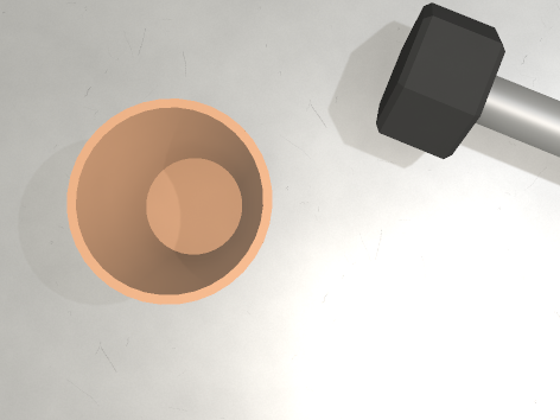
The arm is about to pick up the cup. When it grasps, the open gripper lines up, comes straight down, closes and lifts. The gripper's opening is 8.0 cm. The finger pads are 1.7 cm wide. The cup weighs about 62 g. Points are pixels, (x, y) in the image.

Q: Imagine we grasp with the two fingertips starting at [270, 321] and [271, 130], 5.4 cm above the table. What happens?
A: It slips out as the fingers close.
